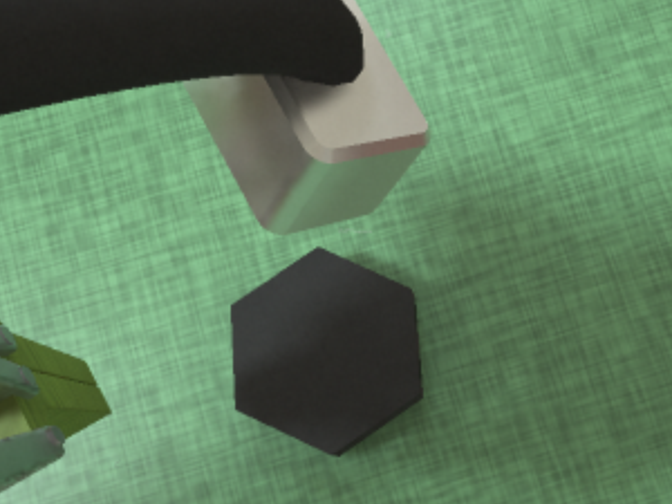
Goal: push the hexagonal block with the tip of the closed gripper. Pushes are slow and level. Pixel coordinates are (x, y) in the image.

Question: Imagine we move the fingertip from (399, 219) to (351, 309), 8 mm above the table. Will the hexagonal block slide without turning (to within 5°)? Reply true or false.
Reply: true
